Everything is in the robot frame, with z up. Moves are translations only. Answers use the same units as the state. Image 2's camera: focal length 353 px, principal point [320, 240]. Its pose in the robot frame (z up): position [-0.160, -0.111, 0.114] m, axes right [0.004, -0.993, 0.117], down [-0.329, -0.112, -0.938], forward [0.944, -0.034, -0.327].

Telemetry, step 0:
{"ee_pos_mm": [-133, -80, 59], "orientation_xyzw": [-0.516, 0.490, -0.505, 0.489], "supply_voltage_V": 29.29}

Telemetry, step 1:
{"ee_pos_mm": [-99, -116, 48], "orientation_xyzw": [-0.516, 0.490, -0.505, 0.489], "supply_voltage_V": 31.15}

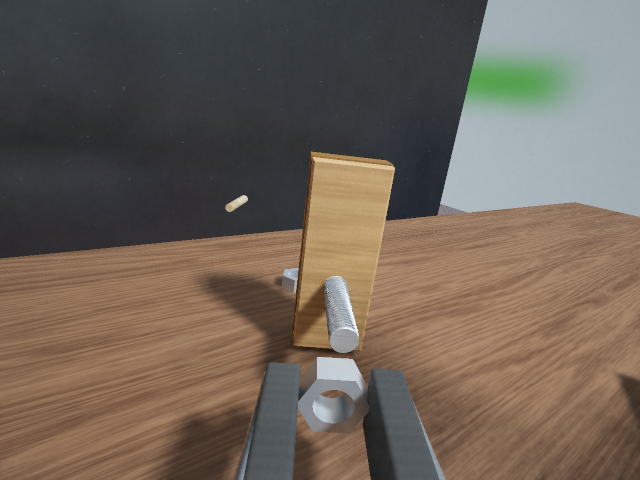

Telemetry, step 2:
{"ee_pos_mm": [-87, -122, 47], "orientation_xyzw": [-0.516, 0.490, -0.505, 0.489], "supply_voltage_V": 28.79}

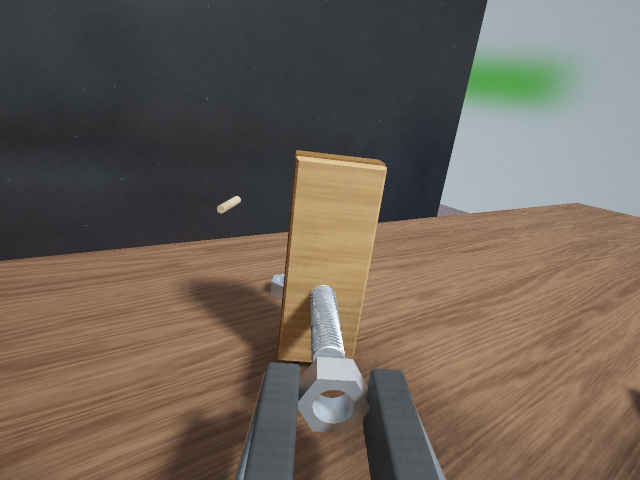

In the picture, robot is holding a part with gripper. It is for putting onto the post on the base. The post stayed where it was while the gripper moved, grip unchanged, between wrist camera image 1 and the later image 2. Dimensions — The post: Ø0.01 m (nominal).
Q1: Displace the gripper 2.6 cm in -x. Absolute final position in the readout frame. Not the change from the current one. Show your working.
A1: Now at [-87, -122, 47]
Move by [-26, 0, 0]
x: -87 - 26 = -113
y: -122 + 0 = -122
z: 47 + 0 = 47
Answer: [-113, -122, 47]
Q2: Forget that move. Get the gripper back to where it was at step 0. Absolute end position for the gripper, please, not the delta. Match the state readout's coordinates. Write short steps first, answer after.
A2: Now at [-87, -122, 47]
Move by [-46, 42, 12]
x: -87 - 46 = -133
y: -122 + 42 = -80
z: 47 + 12 = 59
Answer: [-133, -80, 59]
